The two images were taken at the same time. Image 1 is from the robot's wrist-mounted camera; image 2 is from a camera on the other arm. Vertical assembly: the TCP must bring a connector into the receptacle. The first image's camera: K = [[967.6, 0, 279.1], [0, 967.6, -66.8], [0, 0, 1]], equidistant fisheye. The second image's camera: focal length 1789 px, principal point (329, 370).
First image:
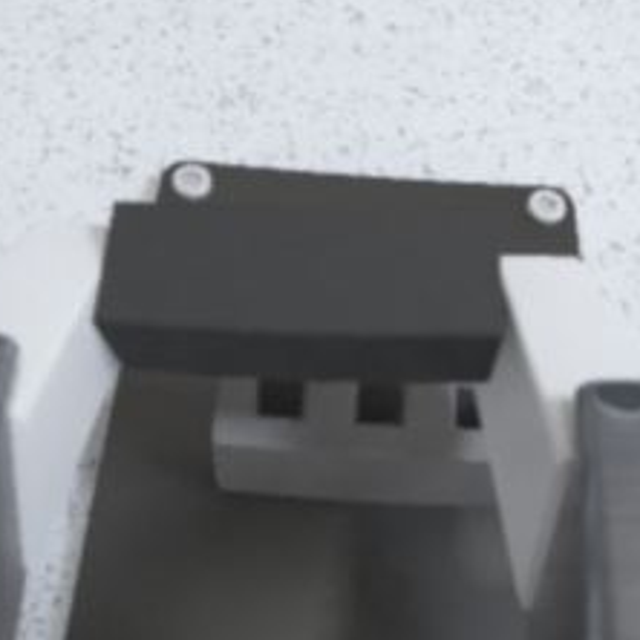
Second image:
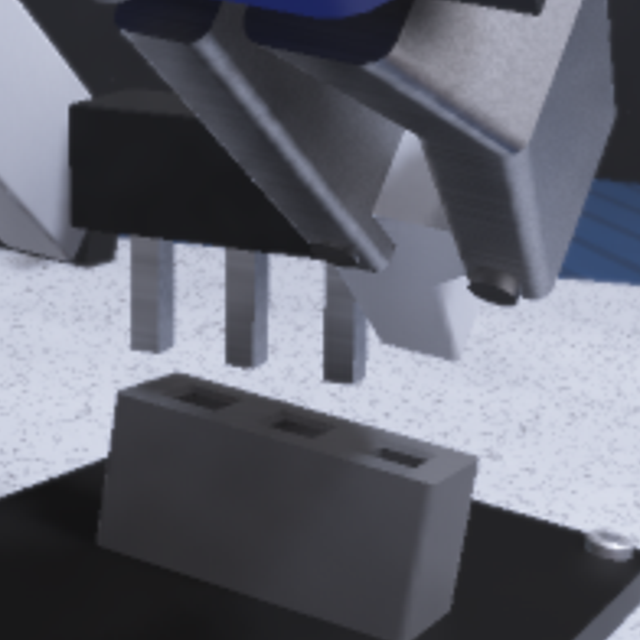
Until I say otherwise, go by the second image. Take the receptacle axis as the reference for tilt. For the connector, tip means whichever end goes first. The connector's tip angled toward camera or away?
away
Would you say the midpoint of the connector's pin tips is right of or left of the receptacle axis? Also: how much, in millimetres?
7 mm left
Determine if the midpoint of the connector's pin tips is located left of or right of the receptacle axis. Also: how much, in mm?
7 mm left
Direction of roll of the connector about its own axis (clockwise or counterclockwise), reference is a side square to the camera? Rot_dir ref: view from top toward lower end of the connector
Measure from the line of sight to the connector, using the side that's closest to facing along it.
Clockwise
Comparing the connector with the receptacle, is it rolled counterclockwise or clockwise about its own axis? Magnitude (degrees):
0 degrees
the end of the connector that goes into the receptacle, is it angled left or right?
right
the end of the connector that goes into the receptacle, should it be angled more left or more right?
left
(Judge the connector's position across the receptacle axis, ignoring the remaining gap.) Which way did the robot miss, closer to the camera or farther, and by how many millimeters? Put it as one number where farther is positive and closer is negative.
+5 mm
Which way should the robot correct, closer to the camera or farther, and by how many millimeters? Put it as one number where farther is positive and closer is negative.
-5 mm
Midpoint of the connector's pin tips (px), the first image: (316, 368)
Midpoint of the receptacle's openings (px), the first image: (380, 401)
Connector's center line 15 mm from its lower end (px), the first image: (307, 321)
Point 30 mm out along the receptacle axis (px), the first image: (413, 277)
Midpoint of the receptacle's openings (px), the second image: (297, 424)
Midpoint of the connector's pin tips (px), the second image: (246, 363)
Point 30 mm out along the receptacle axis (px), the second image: (341, 156)
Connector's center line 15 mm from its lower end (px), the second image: (247, 232)
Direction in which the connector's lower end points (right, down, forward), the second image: [-0.02, 0.95, 0.30]
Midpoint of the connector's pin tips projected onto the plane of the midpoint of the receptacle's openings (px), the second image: (239, 403)
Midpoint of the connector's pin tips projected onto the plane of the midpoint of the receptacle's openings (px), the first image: (314, 384)
